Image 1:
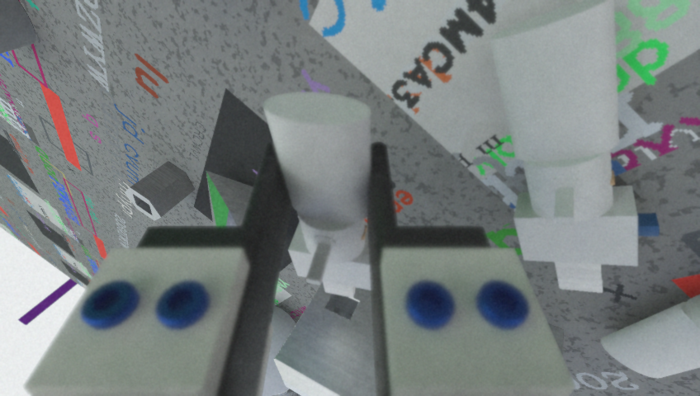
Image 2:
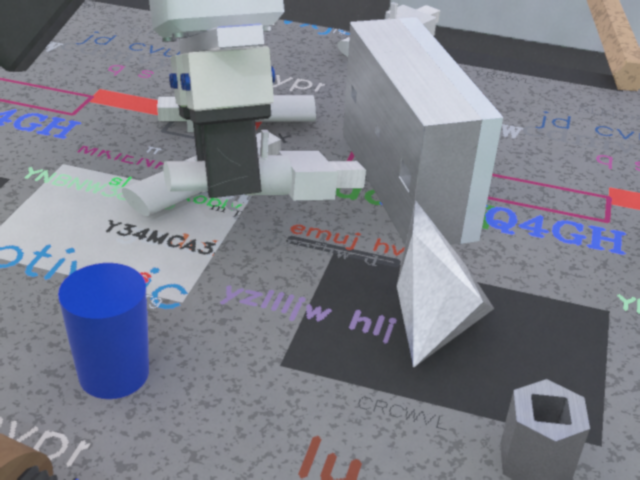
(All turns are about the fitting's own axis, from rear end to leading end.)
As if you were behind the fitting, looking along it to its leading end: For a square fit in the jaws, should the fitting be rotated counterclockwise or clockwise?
Counterclockwise
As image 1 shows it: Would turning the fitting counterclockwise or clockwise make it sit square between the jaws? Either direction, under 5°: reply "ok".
Counterclockwise
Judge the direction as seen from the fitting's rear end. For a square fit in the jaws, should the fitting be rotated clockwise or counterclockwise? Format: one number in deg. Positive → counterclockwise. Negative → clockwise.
+13
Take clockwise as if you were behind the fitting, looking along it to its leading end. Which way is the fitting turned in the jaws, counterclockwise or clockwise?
Clockwise
